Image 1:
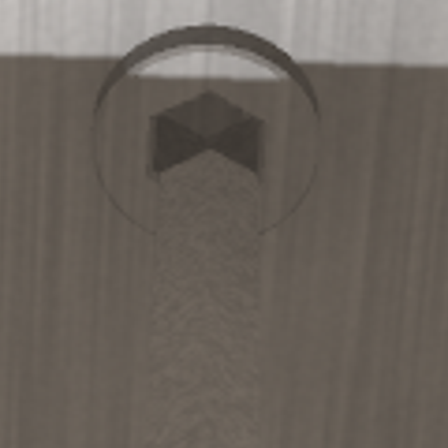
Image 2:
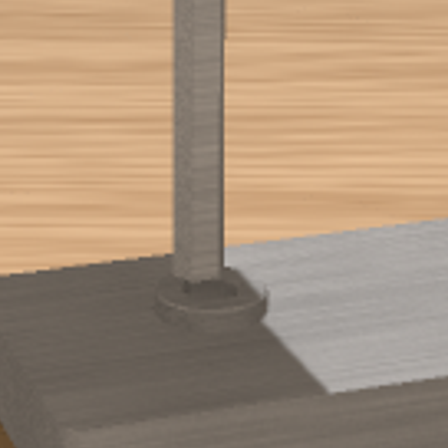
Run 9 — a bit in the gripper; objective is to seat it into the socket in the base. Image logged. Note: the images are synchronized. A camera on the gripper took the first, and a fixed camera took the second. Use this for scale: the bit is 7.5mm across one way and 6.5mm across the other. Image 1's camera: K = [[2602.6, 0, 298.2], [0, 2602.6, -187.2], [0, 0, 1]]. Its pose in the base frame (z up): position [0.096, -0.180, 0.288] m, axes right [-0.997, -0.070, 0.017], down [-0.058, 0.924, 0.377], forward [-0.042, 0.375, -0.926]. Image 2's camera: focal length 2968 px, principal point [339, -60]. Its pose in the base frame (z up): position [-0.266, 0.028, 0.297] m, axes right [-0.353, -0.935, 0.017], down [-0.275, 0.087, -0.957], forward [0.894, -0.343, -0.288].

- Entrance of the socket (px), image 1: [206, 150]
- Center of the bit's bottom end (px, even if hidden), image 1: [209, 194]
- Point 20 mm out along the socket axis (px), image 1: [201, 314]
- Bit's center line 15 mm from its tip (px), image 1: [205, 318]
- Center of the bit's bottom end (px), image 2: [197, 274]
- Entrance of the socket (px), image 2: [211, 287]
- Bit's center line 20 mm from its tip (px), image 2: [198, 137]
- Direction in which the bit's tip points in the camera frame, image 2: [-0.02, 0.96, 0.29]
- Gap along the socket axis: 2 mm
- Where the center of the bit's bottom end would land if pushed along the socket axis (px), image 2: [197, 290]
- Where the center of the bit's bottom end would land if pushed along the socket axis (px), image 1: [209, 176]

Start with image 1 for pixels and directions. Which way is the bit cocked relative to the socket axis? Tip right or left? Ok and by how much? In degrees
0 degrees

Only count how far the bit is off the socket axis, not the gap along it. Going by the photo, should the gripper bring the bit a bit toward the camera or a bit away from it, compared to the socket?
A bit toward the camera, 2 mm.
